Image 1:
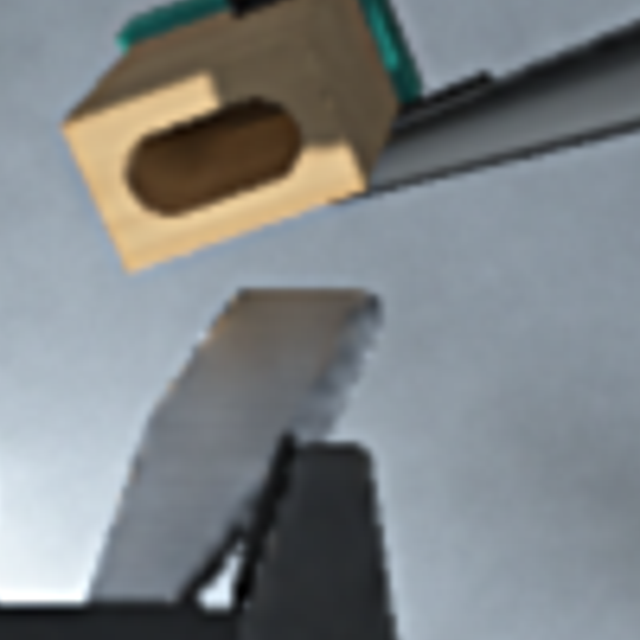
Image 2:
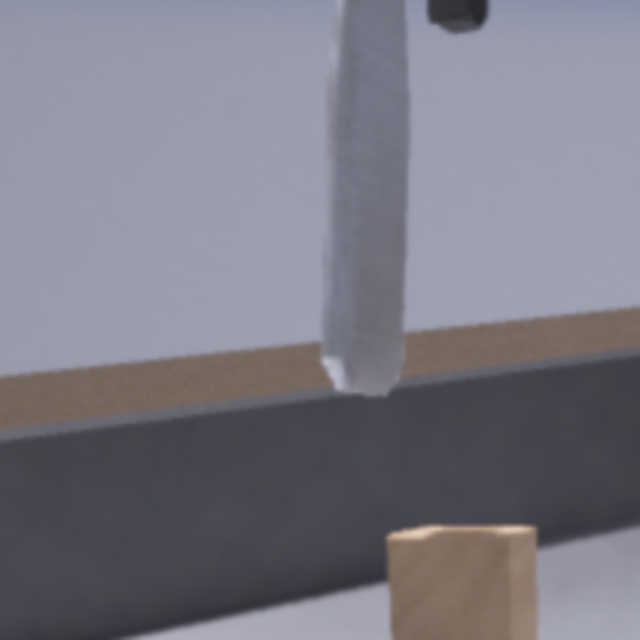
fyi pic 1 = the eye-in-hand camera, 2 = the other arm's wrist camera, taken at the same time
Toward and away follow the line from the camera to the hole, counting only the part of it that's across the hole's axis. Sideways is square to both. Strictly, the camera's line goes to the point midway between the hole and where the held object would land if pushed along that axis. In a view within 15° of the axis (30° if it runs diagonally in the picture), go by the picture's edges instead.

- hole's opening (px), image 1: (212,157)
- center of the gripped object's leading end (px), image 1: (312,303)
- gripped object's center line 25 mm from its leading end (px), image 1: (268,379)
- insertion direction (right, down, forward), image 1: [0.00, -0.33, 0.94]
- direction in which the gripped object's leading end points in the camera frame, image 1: [0.02, -0.27, 0.96]
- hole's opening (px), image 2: (467,530)
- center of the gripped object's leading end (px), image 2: (362,392)
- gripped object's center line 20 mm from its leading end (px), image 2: (366,247)
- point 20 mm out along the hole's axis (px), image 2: (463,396)
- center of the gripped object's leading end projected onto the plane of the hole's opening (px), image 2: (367,532)
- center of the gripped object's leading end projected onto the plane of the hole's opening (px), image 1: (336,241)
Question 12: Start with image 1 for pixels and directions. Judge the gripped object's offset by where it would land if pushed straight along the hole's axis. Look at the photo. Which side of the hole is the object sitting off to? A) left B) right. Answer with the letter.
B
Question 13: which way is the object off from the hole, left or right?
right
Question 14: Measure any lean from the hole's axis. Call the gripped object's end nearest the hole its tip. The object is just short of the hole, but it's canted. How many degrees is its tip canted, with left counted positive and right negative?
-3°
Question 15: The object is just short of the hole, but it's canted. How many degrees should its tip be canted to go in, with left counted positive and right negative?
+3°
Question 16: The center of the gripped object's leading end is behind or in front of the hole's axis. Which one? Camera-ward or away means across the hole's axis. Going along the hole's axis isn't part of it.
behind
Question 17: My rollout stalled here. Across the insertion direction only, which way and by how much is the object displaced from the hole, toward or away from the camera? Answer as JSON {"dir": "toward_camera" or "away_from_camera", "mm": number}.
{"dir": "away_from_camera", "mm": 2.1}
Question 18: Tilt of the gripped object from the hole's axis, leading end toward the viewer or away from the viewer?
away
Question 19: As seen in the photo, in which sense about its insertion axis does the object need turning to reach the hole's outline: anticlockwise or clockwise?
anticlockwise
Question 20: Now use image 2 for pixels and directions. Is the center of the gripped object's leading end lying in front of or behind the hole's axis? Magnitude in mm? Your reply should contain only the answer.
5.2 mm in front
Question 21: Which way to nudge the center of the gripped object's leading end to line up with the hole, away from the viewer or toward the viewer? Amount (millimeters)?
5.2 mm away
